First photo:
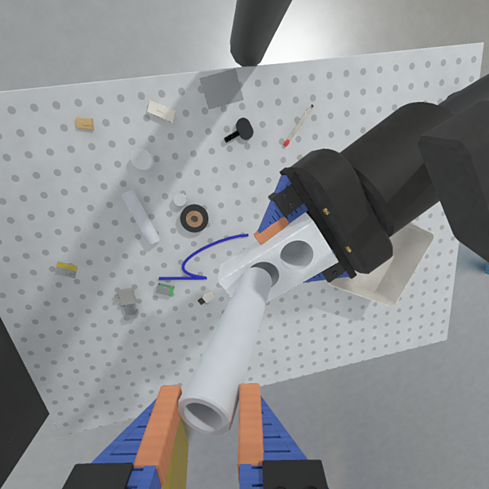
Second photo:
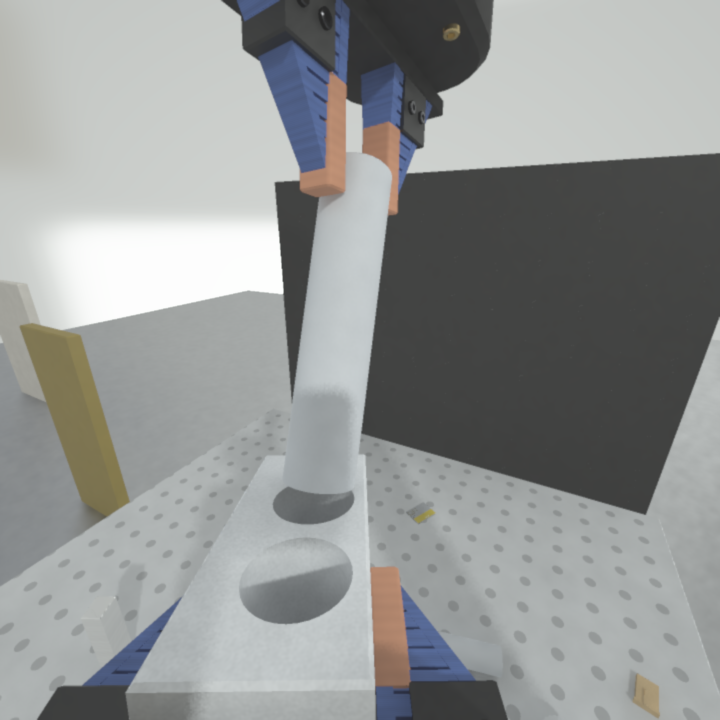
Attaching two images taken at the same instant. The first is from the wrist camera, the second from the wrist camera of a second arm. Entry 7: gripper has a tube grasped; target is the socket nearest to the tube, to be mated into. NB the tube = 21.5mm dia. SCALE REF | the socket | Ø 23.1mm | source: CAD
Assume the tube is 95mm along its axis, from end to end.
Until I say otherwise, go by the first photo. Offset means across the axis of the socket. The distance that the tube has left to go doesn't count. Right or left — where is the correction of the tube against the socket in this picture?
Right

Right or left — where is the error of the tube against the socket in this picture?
Left

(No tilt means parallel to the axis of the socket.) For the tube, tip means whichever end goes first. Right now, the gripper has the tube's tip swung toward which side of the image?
Right

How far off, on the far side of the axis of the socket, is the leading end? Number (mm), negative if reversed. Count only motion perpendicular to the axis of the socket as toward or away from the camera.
+1.5

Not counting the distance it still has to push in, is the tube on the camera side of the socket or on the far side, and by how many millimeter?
On the far side, 1.5 mm.
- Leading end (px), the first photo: (257, 280)
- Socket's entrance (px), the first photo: (263, 276)
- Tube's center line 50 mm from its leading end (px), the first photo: (237, 329)
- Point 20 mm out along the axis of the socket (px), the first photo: (265, 291)
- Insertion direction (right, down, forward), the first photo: [0.00, -0.39, 0.92]
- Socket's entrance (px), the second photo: (314, 499)
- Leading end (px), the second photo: (318, 481)
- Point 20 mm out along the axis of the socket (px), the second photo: (311, 432)
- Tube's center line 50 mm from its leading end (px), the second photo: (339, 316)
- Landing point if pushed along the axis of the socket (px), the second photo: (319, 490)
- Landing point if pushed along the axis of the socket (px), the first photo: (256, 278)
